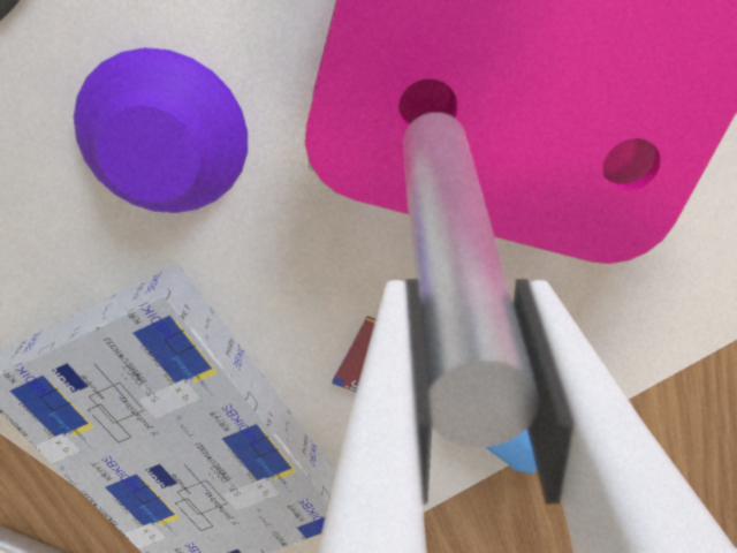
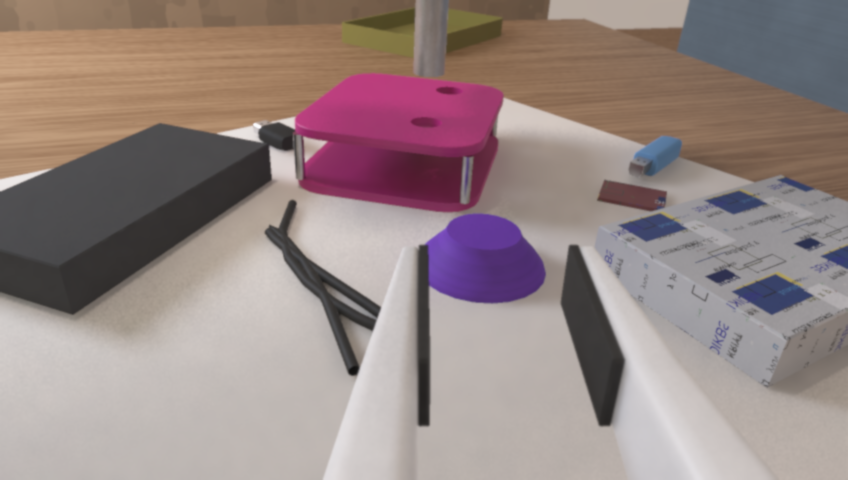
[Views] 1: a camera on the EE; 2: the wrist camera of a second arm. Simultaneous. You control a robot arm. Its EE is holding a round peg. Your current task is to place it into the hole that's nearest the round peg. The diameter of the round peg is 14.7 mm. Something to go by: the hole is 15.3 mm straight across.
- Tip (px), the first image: [434, 143]
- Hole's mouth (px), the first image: [428, 108]
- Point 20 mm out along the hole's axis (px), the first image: [433, 136]
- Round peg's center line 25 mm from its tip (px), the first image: [442, 188]
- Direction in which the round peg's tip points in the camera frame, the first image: [0.00, -0.52, 0.86]
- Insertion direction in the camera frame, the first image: [0.00, -0.52, 0.85]
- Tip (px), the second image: [428, 72]
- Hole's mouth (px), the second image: [426, 122]
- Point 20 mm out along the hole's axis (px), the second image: [428, 81]
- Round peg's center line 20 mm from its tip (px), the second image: [431, 28]
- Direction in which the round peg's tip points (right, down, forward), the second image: [-0.04, 0.86, 0.50]
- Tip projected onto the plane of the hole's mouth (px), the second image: [426, 122]
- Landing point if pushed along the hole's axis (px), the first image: [428, 108]

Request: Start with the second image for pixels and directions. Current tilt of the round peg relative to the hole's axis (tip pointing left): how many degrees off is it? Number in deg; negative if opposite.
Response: 0

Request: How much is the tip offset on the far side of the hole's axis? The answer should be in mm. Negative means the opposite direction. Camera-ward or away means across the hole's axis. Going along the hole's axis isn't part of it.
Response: 0.1
